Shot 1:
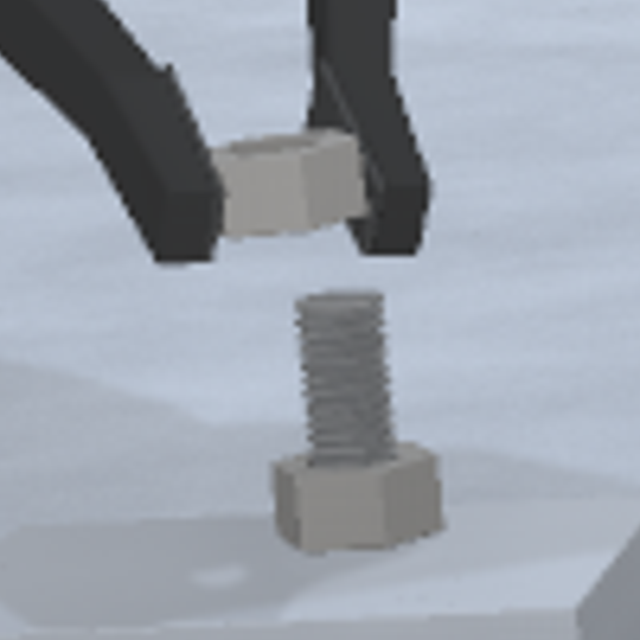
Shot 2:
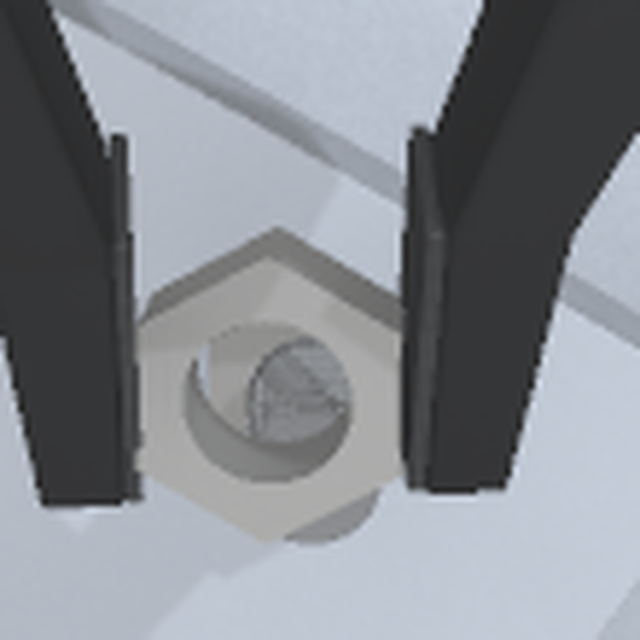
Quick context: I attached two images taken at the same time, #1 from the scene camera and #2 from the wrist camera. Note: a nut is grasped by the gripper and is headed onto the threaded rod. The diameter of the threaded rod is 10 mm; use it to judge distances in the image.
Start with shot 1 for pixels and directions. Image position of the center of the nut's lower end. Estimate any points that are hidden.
(285, 222)

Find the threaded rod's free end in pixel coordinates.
(338, 297)

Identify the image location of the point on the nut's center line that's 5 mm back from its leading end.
(279, 177)

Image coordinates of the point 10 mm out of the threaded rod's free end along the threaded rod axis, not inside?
(329, 206)

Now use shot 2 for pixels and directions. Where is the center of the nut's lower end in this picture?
(277, 364)

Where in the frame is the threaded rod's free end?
(311, 479)

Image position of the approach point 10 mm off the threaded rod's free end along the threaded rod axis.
(307, 530)

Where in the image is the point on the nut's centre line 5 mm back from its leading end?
(271, 386)

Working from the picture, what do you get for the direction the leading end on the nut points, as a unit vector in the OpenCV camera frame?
[0.16, -0.46, 0.87]

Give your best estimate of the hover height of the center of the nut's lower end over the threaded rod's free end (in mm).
7.2

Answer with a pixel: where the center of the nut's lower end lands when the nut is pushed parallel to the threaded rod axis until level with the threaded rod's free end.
(281, 333)

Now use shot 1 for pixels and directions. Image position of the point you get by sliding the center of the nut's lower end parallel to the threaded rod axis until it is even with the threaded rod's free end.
(291, 288)

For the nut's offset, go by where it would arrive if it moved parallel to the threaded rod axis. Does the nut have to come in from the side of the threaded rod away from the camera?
Yes

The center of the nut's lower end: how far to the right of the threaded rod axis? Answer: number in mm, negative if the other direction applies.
-4.9

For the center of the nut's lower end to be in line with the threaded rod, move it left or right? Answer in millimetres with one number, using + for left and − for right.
-4.9
